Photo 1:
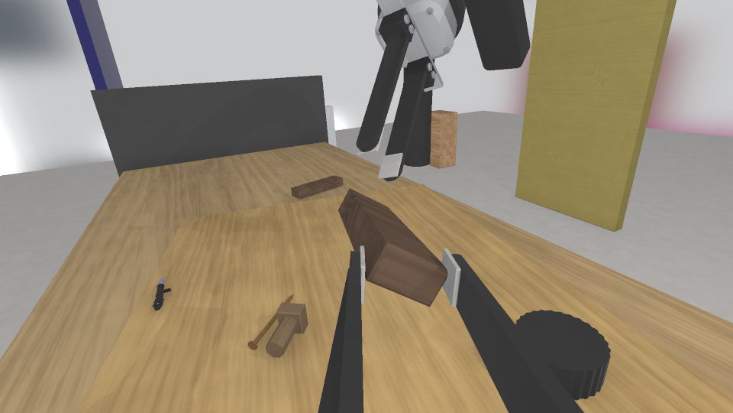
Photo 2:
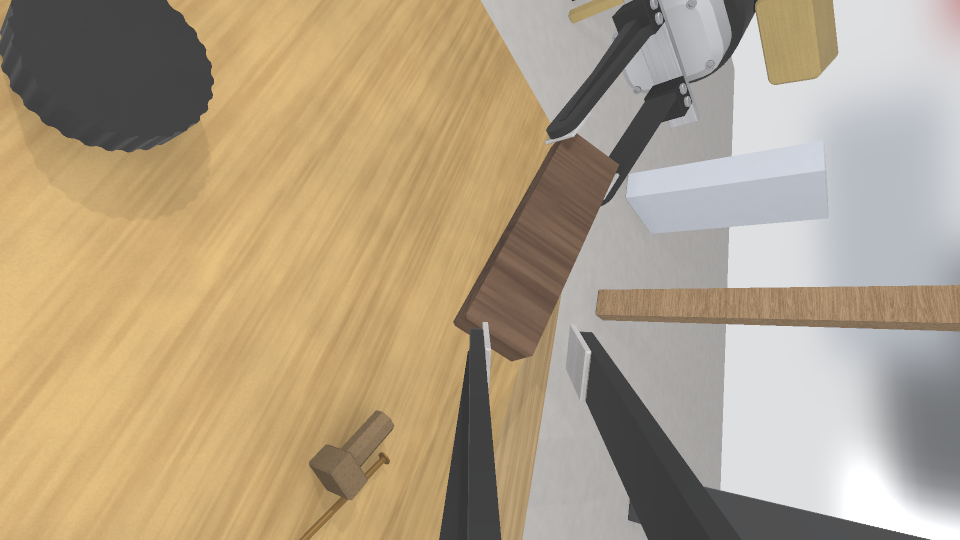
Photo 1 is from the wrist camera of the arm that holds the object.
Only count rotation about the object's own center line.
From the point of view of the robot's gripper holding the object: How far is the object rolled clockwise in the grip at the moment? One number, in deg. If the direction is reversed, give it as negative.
26

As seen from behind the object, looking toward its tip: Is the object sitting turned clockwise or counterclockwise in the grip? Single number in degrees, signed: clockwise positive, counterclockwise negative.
26
